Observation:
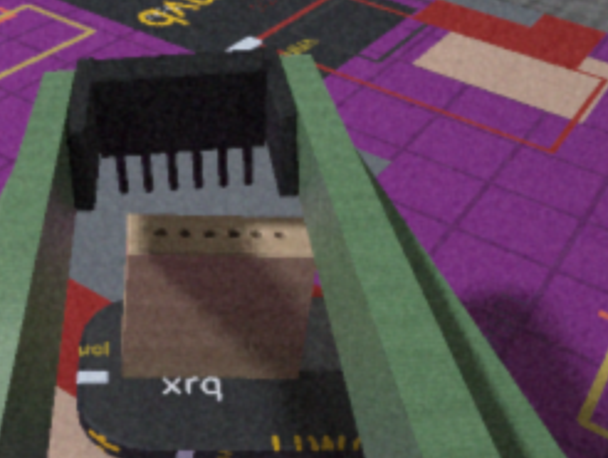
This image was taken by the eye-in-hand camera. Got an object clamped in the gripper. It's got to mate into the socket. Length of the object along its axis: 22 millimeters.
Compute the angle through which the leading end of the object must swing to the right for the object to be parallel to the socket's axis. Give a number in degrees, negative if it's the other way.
-5.7
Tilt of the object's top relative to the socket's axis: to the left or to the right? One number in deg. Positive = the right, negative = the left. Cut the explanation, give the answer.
-5.7
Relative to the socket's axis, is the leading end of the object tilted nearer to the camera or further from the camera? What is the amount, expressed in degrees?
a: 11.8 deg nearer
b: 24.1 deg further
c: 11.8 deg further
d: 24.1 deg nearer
c
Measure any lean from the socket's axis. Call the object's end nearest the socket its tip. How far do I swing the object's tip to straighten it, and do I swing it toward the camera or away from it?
11.8°, toward the camera
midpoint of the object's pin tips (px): x=186, y=186
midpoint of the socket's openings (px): x=221, y=233
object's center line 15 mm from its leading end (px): x=180, y=106
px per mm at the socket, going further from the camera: 4.3
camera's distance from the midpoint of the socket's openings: 14.2 cm
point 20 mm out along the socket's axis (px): x=233, y=113
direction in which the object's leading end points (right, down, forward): [0.04, 0.77, 0.63]
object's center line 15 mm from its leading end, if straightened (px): x=193, y=94
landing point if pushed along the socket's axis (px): x=182, y=228
